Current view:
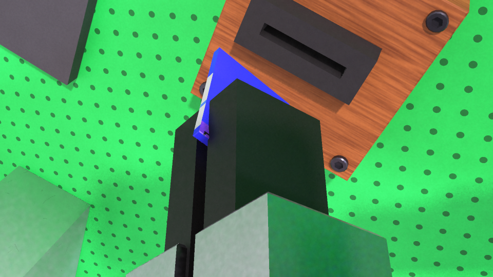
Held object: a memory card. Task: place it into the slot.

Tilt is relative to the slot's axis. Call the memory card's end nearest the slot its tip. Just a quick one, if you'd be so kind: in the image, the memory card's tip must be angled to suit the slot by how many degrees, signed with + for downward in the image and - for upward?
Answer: +7°

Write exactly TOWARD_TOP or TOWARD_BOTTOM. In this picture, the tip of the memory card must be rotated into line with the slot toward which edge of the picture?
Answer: TOWARD_BOTTOM

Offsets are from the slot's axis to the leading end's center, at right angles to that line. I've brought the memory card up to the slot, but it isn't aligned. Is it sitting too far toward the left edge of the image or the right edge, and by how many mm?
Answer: The left edge, 7 mm

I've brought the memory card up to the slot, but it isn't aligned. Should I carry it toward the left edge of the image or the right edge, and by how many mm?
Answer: The right edge, 7 mm

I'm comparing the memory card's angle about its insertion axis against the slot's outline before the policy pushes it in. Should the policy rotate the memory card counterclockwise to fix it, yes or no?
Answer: Yes.

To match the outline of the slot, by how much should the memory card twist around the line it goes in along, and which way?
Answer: Anticlockwise, 22°.

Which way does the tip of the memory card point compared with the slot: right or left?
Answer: Left

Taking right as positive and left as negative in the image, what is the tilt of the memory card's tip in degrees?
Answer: -15°
